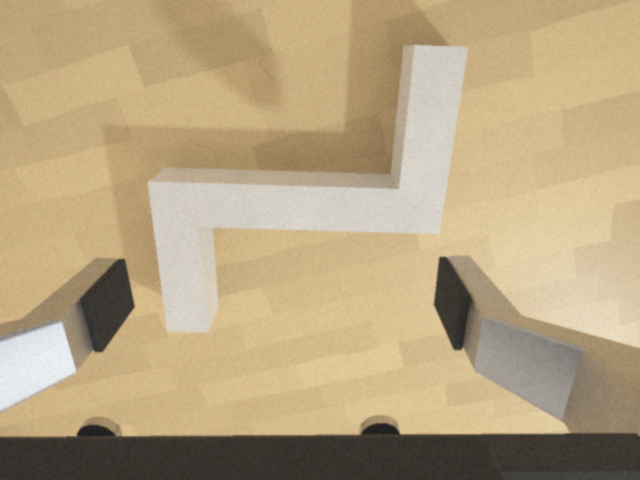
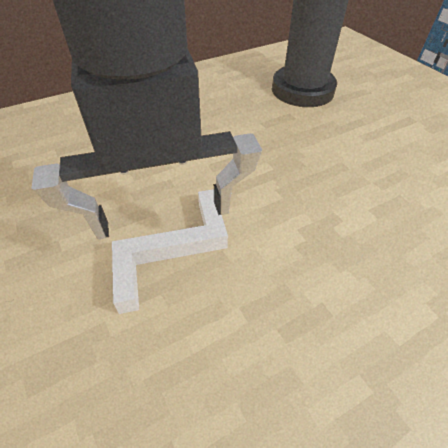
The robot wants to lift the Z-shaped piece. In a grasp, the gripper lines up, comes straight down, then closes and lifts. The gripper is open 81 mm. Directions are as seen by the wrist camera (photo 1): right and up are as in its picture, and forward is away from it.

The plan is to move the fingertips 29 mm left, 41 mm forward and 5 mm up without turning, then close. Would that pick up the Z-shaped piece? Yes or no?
Yes
